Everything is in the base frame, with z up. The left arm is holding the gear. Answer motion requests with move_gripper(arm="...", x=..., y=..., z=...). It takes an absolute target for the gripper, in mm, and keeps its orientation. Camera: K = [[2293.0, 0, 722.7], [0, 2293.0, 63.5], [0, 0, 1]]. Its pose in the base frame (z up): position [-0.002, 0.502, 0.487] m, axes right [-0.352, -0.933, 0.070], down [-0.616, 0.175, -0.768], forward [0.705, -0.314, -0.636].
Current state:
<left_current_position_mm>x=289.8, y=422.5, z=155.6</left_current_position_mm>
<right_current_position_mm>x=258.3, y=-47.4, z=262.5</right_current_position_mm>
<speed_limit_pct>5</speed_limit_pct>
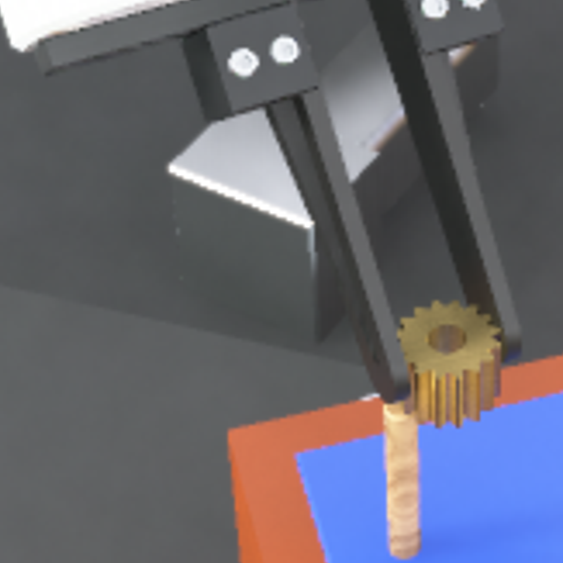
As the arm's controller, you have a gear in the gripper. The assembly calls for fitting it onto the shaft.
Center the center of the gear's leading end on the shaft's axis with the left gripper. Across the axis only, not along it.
move_gripper(arm="left", x=288.3, y=432.2, z=155.6)
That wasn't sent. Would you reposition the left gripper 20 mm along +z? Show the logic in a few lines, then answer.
Now at x=289.8, y=422.5, z=155.6
Move by x=0.0, y=0.0, z=20.0
x: 289.8 + 0.0 = 289.8
y: 422.5 + 0.0 = 422.5
z: 155.6 + 20.0 = 175.6
=> move_gripper(arm="left", x=289.8, y=422.5, z=175.6)
